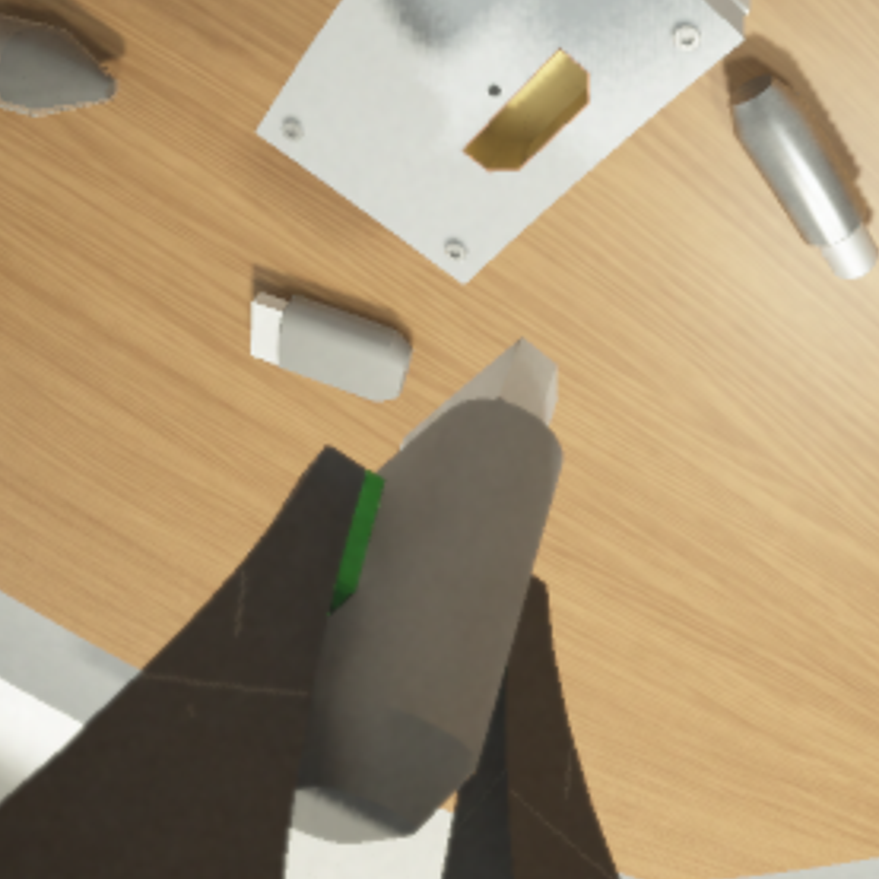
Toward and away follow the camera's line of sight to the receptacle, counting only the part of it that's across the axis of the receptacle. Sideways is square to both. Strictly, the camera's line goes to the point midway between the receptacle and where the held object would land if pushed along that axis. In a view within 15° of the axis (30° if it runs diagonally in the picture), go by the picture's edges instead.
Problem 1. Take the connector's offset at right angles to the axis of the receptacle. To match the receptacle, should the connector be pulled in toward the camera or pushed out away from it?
Pulled in
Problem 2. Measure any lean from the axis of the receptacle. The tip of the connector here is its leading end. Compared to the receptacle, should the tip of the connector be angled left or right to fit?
Left.
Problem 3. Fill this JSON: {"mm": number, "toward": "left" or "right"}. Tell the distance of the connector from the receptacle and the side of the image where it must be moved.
{"mm": 9.4, "toward": "left"}
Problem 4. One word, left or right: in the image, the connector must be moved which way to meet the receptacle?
left
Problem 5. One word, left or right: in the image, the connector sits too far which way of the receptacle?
right
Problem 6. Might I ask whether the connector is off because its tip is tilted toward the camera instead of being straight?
No
